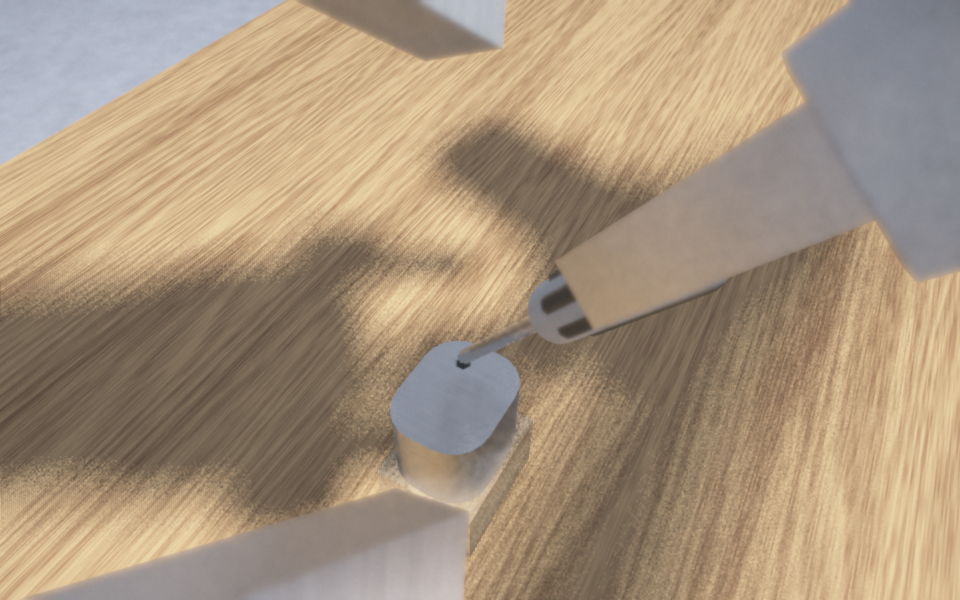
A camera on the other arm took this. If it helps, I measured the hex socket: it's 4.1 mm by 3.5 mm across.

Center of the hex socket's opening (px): (463, 362)
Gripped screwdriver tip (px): (463, 357)
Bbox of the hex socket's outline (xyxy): [456, 357, 469, 368]
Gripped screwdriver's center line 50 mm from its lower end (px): (546, 317)
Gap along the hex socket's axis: 7.0 mm
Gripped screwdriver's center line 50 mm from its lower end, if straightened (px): (462, 209)
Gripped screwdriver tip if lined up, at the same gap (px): (463, 346)
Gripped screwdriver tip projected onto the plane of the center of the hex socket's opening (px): (463, 373)
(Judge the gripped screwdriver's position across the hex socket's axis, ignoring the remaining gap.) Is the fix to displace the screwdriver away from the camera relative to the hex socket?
Yes
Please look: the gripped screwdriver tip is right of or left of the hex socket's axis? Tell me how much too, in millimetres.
Right, 0.2 mm
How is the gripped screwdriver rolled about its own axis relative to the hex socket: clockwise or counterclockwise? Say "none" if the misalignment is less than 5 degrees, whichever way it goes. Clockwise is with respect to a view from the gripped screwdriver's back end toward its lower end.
Clockwise
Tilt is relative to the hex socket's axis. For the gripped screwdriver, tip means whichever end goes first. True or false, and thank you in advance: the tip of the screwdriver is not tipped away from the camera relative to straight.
False
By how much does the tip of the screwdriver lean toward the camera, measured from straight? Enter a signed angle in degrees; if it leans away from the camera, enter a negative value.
-29.1°
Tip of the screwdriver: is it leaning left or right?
Left.
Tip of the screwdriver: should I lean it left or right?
Right.
